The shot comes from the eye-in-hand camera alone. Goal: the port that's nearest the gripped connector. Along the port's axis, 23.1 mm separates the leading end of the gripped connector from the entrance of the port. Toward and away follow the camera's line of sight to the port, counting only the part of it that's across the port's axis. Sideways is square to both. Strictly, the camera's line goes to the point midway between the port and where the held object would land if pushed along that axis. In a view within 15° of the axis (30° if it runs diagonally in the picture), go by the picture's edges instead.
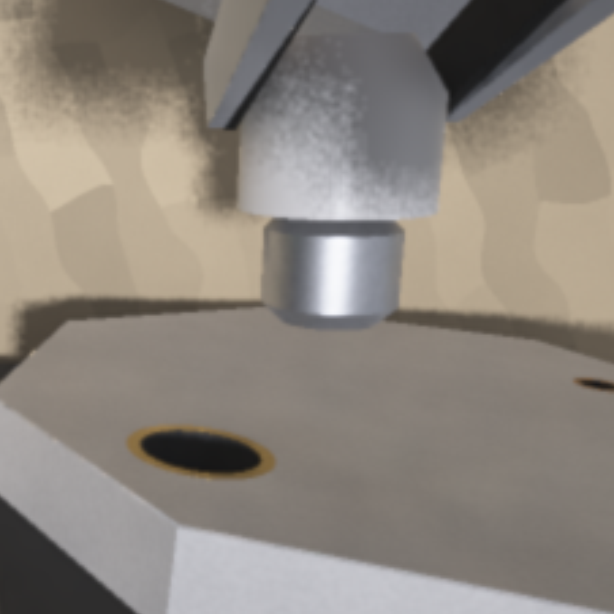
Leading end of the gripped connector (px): (326,320)
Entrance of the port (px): (199,450)
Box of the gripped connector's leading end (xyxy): [279, 311, 375, 330]
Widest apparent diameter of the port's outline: 122 px
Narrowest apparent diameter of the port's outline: 41 px
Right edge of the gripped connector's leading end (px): (375,323)
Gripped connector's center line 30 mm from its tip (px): (343,74)
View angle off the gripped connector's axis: 78 degrees
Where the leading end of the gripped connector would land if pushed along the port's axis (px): (301,491)
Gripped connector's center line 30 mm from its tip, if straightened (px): (363,74)
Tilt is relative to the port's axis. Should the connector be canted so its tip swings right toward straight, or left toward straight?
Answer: Left
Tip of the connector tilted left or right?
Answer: Right
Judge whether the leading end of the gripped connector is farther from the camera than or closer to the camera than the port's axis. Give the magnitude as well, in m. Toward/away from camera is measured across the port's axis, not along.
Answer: Closer, 0.009 m
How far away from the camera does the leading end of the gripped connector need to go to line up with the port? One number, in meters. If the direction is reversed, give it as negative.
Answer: 0.009
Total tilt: 5 degrees
